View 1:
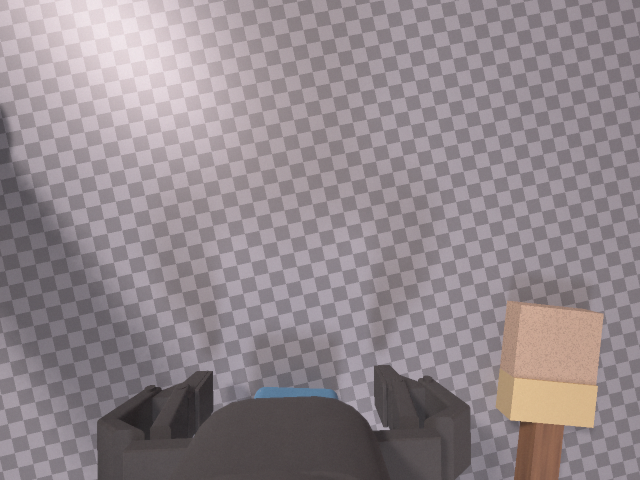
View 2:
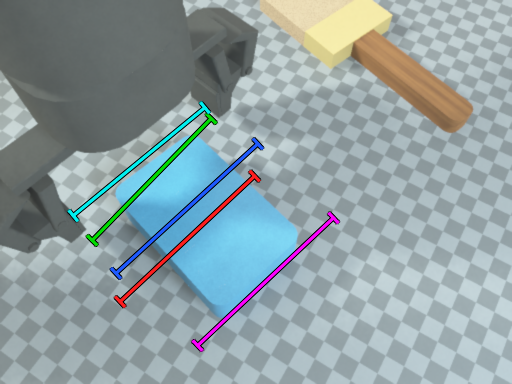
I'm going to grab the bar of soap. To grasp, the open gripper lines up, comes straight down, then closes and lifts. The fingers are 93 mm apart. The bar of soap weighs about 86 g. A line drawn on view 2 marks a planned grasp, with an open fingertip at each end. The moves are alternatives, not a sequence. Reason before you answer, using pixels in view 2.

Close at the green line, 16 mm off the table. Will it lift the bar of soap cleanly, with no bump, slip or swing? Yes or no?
Open fingertips: (92, 240) and (211, 118)
Way in: clear.
The fingers overlap it by 9 mm from their tips.
Width at the pads: 54 mm
Once gripped, the pads press on it about 5° from head-on.
Weight: about 86 g
Center of mass: (206, 222), 36 mm horizontally from the middle of where it's gripped
The pads can hold that.
Answer: Yes

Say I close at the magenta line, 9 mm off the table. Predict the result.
Open fingertips: (197, 345) and (333, 217)
Way in: clear.
The fingers overlap it by 15 mm from their tips.
Width at the pads: 53 mm
Once gripped, the pads press on it head-on.
Weight: about 86 g
Center of mass: (206, 222), 38 mm horizontally from the middle of where it's gripped
The pads can hold that.
Answer: It's held firmly, and lifts cleanly.

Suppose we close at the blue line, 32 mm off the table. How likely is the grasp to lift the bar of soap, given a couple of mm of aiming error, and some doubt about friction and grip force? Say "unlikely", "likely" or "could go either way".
Open fingertips: (115, 273) and (257, 143)
Way in: clear.
Between the pads: nothing. They close 8 mm short of it.
Answer: unlikely

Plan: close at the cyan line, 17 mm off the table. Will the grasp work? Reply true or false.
Open fingertips: (73, 215) and (204, 107)
Way in: clear.
The fingers overlap it by 7 mm from their tips.
They only catch its edge, so the first finger pushes it aside.
Answer: false
